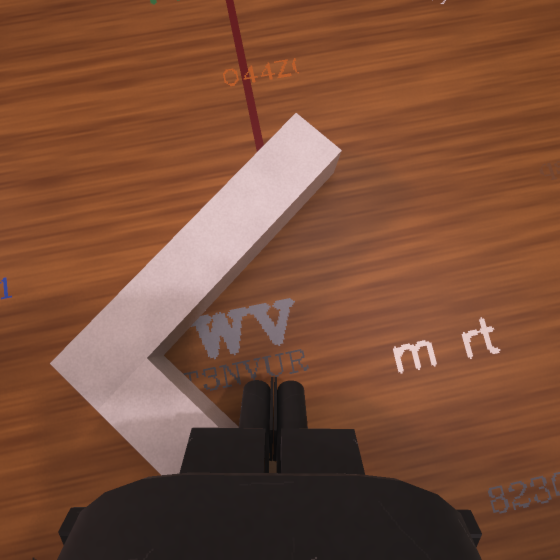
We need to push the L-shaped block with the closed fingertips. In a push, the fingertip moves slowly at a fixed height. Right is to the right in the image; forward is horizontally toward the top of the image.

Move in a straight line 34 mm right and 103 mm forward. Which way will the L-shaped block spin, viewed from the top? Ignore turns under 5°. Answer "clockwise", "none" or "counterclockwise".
none

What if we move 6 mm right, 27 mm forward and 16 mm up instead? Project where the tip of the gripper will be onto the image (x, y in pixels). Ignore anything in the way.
[293, 308]
